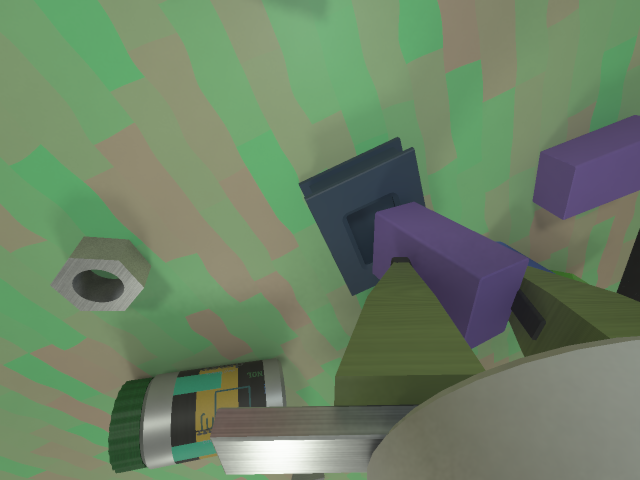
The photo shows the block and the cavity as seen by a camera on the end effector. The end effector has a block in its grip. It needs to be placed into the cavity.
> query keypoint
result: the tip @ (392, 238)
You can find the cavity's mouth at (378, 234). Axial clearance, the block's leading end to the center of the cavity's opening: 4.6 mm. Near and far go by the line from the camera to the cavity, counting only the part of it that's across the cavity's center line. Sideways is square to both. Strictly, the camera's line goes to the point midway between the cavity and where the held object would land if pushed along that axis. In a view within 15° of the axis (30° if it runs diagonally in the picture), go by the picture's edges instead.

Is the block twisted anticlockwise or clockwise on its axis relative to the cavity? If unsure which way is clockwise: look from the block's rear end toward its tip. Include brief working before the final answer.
Across its tip, its midline runs from (390, 267) to (395, 206)
Matched to the cavity, that would run from (400, 262) to (384, 211)
So it's rolled about 21° clockwise
So: clockwise
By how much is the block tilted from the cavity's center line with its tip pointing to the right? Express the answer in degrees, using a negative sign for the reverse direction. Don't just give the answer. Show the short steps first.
Tip at (392, 238)
30 mm back along its center line: (449, 277)
If it were straight, that would be at (429, 289)
The difference has a component of 22.9 px to the right
At about 3.09 px/mm, that's 22.9 / 3.09 = 7.4 mm
Its rear end leans asin(7.4 / 30) = 14° that way, so its tip points to the left
So: -14
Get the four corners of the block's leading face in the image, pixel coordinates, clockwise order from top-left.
(374, 211), (415, 200), (408, 260), (371, 273)
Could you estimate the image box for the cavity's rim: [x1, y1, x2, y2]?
[346, 196, 407, 267]
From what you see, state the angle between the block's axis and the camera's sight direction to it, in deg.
48°
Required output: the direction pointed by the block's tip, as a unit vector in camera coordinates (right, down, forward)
[-0.44, -0.43, 0.79]
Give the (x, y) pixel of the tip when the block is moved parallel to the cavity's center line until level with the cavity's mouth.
(388, 232)
